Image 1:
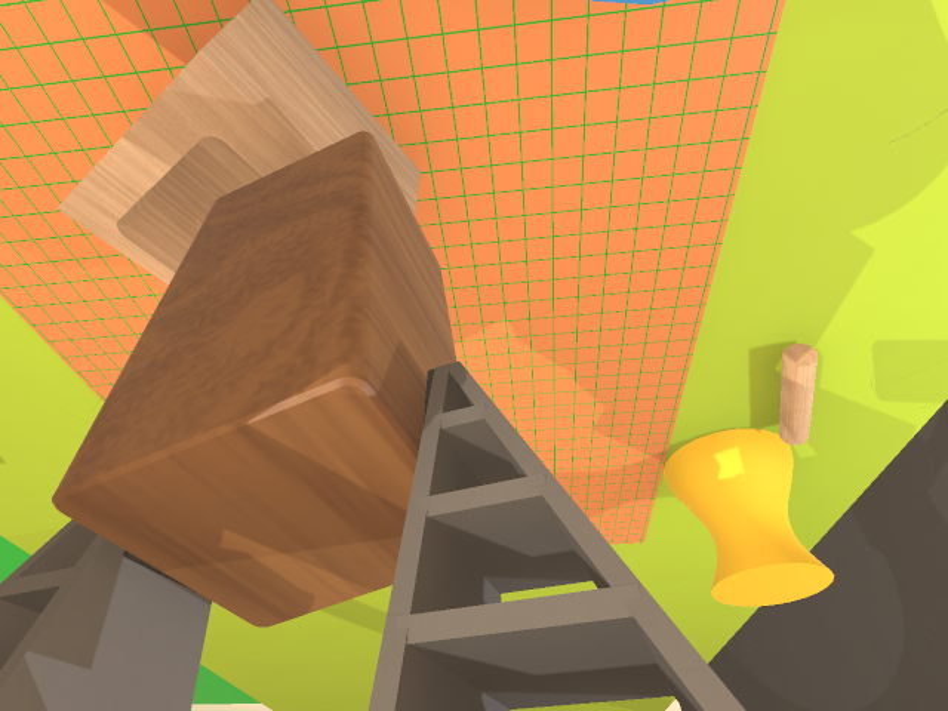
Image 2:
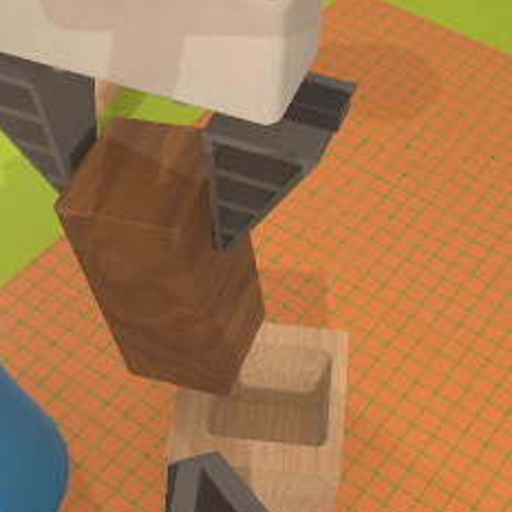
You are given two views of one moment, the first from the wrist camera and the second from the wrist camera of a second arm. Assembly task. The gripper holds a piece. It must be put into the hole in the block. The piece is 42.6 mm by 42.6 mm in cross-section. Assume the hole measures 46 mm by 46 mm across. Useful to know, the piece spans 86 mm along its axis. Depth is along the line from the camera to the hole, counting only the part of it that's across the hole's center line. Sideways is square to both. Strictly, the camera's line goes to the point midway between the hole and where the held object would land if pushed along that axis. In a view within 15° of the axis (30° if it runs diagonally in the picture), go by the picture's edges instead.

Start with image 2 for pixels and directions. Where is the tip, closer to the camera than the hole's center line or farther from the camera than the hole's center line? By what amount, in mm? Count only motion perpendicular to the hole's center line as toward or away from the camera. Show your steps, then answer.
Image 2: tip at (197, 342), hole at (270, 391)
Image 1: tip at (335, 239), hole at (233, 242)
Let g be the gap along the axis, d the offset away from image 2's camera, and s the offset to the right in image 2
s ≈ -29.0 mm
In image 2 it looks 16.0 mm out along the axis: 0.56 g + 0.83 d + 0.07 s = 16.0
In image 1 it looks 20.5 mm across the axis (right is positive): 0.98 d - 0.2 s = 20.5
Solving: g = 10.0 mm, d = 15.0 mm
Answer: 15.0 mm farther

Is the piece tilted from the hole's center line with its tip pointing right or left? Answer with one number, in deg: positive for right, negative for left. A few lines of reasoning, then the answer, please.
Tip at (197, 342)
50 mm back along its center line: (168, 251)
If it were straight, that would be at (195, 251)
The difference has a component of 26.3 px left
At about 2.98 px/mm, that's 26.3 / 2.98 = 8.8 mm
Its rear end leans asin(8.8 / 50) = 10° that way, so its tip points right
Answer: +10

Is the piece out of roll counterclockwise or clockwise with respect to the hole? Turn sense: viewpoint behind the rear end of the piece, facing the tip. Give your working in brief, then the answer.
Across its tip, its midline runs from (150, 331) to (246, 353)
Matched to the hole, that would run from (146, 342) to (250, 341)
So it's rolled about 15° clockwise
Answer: Clockwise

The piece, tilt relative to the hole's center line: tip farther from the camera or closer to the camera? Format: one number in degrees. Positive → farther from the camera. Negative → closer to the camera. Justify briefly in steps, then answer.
Tip at (197, 342)
50 mm back along its center line: (168, 251)
If it were straight, that would be at (195, 251)
The difference has a component of 0.3 px farther from the camera
At about 2.22 px/mm, that's 0.3 / 2.22 = 0.1 mm
Its rear end leans asin(0.1 / 50) = 0° that way
Answer: 0
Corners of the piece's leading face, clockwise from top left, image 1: (213, 202), (367, 130), (440, 271), (309, 326)
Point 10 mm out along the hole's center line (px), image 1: (222, 264)
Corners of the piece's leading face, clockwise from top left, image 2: (171, 292), (265, 311), (226, 396), (128, 372)
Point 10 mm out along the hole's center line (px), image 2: (272, 376)
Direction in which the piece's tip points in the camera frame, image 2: [0.16, 0.50, 0.85]
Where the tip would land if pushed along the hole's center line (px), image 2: (198, 357)
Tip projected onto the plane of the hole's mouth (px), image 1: (341, 218)

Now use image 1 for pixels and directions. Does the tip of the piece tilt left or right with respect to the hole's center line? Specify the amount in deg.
3° left

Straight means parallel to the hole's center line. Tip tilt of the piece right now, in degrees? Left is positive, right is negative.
+3°
